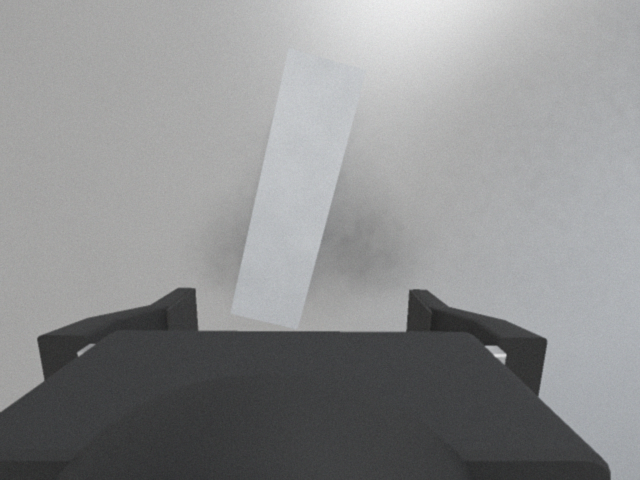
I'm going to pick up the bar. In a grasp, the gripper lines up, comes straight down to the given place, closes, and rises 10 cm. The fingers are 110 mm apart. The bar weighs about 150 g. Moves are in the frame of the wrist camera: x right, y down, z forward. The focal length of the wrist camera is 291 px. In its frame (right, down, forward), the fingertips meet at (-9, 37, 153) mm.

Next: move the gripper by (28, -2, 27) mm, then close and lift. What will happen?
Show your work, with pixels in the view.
Open fingertips: (260, 295) and (438, 297)
Their height above the table: 15 mm
Way in: a finger hits the bar at (254, 318).
Answer: A finger hits the bar on the way in.

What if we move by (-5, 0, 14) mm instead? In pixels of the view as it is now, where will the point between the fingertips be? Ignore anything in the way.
(296, 303)

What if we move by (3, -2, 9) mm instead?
(308, 303)

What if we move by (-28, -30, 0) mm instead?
(250, 252)

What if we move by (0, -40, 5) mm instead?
(303, 234)

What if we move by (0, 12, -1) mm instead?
(302, 333)
